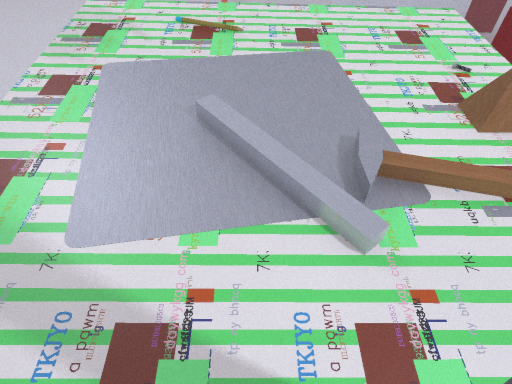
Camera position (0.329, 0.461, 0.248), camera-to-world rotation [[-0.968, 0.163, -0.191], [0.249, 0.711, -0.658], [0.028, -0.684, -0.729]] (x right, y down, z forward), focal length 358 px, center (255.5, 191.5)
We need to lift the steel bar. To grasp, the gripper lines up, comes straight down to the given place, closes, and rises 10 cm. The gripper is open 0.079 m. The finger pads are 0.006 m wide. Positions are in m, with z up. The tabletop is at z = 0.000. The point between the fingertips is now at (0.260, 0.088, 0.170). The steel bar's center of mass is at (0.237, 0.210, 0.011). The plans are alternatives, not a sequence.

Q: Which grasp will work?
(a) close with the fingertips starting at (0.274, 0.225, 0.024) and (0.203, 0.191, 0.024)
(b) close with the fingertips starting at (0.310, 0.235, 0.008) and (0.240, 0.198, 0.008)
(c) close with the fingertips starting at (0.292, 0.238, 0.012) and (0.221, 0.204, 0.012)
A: (c)

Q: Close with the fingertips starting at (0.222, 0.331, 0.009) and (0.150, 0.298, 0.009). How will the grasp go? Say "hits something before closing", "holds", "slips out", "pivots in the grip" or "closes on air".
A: pivots in the grip

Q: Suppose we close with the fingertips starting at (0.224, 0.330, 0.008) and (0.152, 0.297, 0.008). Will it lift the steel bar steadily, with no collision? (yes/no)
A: no

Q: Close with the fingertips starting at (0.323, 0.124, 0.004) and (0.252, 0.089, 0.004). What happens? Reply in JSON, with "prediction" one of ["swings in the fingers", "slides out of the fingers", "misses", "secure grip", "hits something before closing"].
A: {"prediction": "swings in the fingers"}

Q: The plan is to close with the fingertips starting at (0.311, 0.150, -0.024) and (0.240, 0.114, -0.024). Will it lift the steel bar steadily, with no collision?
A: No
